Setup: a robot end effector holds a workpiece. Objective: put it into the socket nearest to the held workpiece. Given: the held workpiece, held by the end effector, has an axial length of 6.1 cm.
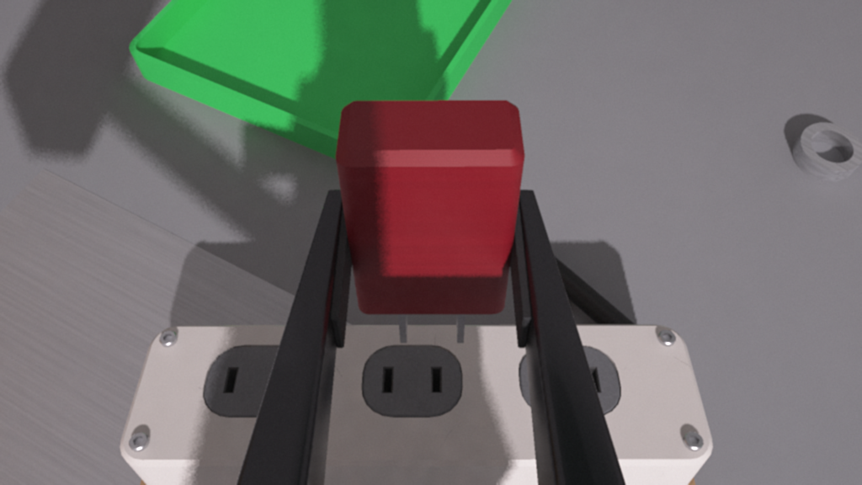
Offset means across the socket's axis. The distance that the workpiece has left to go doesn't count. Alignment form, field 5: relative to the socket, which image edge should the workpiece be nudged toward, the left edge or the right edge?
Left edge

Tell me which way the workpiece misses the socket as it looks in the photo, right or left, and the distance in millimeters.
Right, 5.1 millimeters

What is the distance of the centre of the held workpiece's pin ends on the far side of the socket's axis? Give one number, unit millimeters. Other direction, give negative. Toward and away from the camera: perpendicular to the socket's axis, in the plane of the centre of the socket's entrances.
-2.9

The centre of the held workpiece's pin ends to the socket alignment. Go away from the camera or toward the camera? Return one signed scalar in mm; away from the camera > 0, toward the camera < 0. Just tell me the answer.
2.9
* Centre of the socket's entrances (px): (412, 379)
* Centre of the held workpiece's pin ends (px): (431, 332)
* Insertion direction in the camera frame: [0.00, 0.64, 0.77]
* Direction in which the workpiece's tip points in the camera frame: [0.01, 0.64, 0.77]
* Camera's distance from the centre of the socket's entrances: 18.3 cm
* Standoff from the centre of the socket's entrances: 27.4 mm
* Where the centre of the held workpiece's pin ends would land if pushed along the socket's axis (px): (432, 389)
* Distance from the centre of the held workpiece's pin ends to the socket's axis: 5.9 mm
